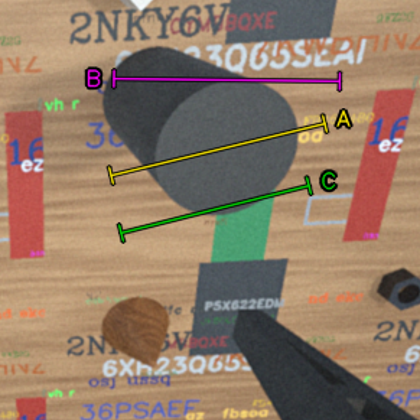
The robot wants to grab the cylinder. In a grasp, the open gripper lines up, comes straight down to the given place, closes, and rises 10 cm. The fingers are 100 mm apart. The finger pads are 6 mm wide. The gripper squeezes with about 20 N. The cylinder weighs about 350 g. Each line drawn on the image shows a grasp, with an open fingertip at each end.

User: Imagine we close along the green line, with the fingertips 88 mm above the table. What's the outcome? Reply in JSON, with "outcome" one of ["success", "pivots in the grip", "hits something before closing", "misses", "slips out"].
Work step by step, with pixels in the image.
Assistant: Open fingertips: (121, 232) and (308, 185)
Way in: clear.
Between the pads: nothing. They close 8 mm to the side of it.
Answer: {"outcome": "misses"}
